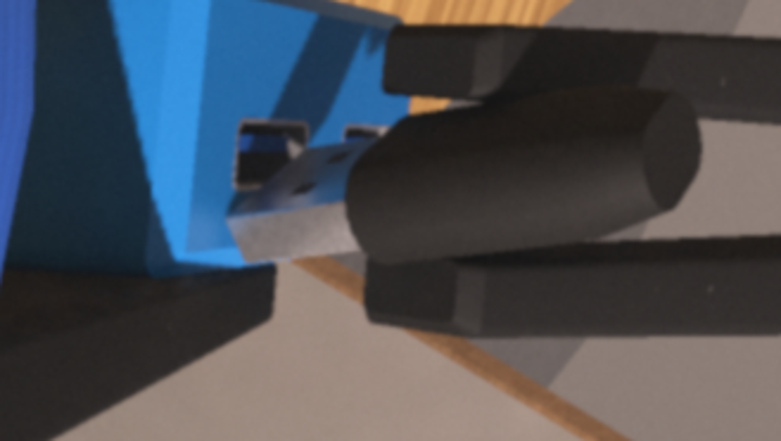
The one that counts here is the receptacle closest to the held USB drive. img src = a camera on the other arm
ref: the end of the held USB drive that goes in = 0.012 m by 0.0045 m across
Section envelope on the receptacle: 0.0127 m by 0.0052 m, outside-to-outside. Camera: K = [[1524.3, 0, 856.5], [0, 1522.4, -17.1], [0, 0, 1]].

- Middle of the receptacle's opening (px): (272, 154)
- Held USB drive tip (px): (275, 204)
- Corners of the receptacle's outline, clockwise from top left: (240, 122), (306, 125), (301, 183), (234, 186)
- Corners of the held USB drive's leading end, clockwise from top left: (222, 218), (304, 146), (323, 191), (243, 265)
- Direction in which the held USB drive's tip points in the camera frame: [-0.94, 0.16, 0.31]
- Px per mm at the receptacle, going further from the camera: 5.2
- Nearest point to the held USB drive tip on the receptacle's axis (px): (289, 155)
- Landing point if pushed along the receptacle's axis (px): (258, 203)
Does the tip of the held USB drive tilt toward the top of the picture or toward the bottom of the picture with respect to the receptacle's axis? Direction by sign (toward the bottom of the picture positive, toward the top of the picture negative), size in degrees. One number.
9
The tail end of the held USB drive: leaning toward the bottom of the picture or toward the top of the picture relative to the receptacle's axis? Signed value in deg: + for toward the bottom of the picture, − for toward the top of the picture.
-9
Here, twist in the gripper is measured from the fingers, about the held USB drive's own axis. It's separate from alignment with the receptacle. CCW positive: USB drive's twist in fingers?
+30°
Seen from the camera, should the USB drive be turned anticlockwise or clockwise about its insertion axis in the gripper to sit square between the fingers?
Clockwise
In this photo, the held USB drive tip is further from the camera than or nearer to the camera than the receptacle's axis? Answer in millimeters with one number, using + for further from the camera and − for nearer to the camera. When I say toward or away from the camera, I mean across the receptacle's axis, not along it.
-1.6
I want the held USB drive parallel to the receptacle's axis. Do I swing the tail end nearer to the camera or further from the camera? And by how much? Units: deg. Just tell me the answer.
Further, 15 degrees
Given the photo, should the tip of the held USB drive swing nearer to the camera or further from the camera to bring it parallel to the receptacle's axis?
Nearer
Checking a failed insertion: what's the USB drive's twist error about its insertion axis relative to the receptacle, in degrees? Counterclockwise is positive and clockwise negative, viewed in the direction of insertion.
29°
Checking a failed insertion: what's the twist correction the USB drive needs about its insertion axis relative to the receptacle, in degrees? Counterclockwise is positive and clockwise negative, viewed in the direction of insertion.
-29°
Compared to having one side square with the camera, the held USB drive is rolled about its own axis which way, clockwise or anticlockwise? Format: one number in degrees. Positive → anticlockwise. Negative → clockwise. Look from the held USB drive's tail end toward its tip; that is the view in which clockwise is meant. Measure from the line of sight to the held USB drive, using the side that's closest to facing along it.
25
